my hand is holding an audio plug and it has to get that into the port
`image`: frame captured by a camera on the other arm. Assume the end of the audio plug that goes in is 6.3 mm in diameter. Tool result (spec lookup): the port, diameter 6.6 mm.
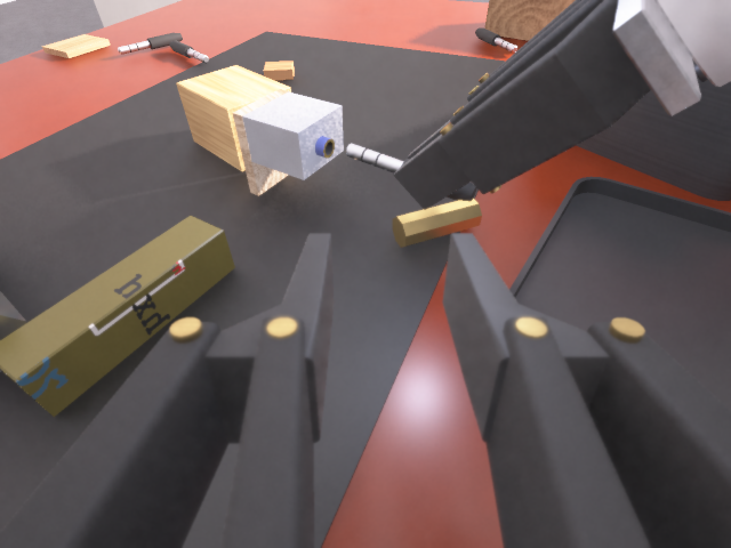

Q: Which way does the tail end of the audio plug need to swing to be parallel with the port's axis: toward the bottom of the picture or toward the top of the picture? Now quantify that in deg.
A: up, 2°

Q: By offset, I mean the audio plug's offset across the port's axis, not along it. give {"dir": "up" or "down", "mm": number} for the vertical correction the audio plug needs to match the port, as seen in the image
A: {"dir": "down", "mm": 2.2}

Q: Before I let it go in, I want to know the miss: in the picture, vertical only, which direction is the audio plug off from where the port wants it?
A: Up

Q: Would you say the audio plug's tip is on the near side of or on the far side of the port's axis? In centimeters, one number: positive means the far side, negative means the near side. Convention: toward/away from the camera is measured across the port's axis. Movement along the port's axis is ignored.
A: +0.13
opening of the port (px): (329, 148)
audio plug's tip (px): (348, 149)
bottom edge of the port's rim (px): (327, 155)
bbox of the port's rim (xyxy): [325, 141, 333, 155]
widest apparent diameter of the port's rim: 14 px
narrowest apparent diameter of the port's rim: 7 px
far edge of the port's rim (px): (332, 149)
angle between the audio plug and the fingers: 52°
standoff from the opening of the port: 0.96 cm
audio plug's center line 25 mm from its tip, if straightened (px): (394, 163)
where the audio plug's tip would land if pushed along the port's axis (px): (331, 144)
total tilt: 4°
